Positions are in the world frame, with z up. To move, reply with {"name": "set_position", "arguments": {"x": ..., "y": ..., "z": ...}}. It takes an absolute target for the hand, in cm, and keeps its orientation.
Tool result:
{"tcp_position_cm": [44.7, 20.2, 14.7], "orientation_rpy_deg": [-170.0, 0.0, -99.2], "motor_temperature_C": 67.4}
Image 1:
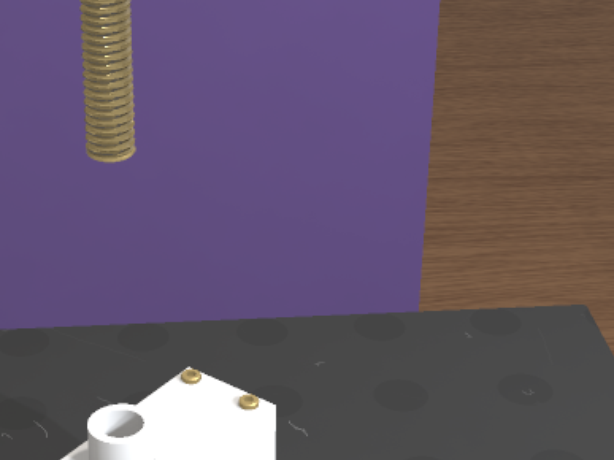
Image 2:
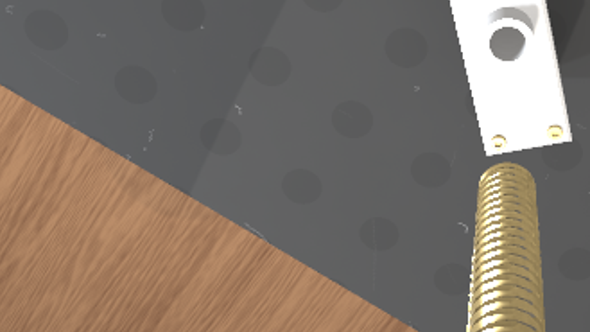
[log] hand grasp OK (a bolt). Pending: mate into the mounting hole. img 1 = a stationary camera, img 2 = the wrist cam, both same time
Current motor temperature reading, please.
67.4 C

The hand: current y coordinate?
20.2 cm

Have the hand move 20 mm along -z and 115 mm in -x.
{"name": "set_position", "arguments": {"x": 33.2, "y": 20.2, "z": 12.7}}
